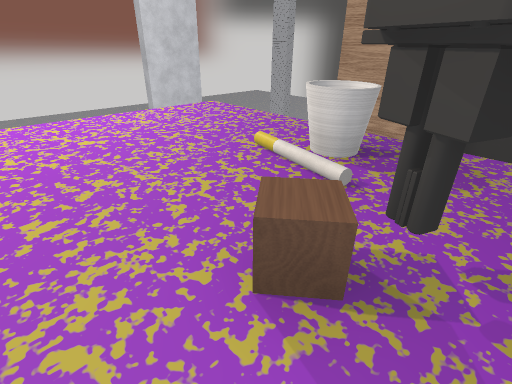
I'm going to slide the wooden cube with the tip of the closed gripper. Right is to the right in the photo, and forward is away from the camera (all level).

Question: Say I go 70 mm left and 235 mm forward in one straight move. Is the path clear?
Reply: Yes
